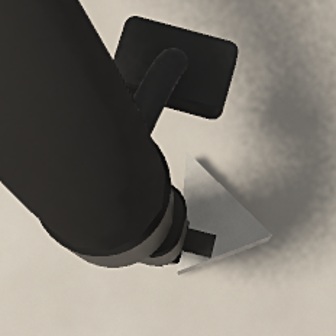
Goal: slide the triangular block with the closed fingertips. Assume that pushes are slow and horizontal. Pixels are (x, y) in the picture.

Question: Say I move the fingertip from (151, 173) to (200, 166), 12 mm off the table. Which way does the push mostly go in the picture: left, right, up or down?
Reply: right

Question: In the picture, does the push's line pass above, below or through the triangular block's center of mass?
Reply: Above it

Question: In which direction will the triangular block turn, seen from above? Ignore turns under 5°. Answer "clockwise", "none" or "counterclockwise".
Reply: clockwise
